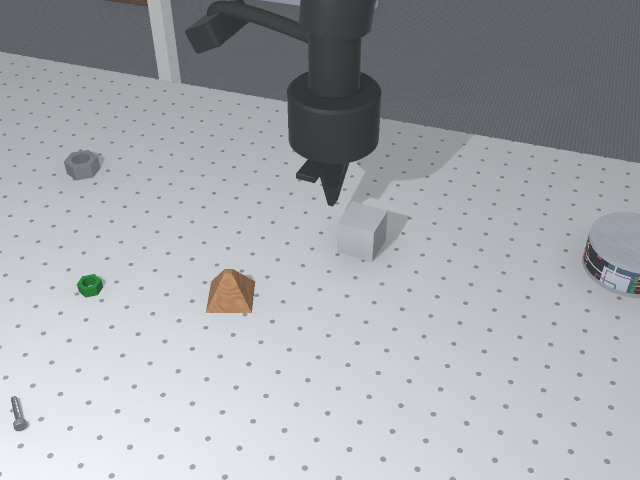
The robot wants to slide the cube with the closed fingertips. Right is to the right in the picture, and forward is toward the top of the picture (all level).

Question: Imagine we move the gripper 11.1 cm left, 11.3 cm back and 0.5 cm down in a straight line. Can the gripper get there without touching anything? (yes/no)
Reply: no
